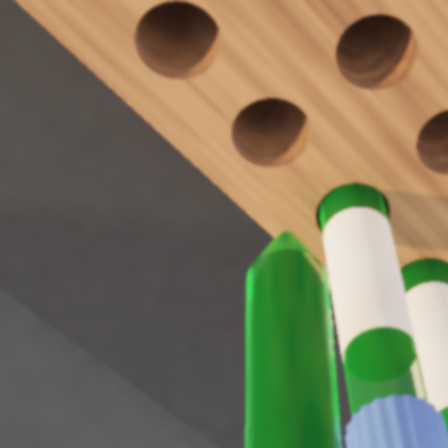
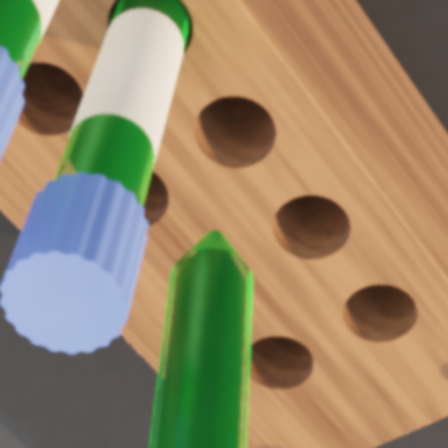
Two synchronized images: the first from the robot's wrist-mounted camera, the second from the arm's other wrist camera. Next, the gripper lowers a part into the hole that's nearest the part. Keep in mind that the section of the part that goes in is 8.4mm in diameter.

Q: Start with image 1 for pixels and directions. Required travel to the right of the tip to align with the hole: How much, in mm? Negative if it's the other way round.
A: 0
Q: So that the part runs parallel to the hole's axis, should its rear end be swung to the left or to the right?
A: Right
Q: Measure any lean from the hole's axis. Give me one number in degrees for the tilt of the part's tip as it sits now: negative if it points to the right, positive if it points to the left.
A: -3°
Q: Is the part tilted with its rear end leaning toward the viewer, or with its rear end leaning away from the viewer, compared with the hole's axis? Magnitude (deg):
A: 1° toward
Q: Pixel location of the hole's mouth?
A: (271, 133)
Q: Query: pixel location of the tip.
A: (286, 238)
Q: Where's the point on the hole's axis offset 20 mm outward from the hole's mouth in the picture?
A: (282, 231)
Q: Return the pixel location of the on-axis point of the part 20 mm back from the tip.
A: (290, 362)
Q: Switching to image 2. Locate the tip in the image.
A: (214, 238)
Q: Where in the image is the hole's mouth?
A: (235, 132)
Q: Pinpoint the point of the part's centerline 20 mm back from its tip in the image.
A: (204, 364)
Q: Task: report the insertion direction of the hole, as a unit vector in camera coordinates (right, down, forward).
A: [0.12, -0.66, 0.74]
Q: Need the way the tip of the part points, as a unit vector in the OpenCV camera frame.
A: [0.07, -0.67, 0.74]
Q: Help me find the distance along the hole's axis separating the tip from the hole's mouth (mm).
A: 22
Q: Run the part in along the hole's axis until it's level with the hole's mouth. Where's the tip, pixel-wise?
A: (232, 133)
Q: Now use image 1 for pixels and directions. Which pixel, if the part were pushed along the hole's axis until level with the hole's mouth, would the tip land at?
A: (273, 132)
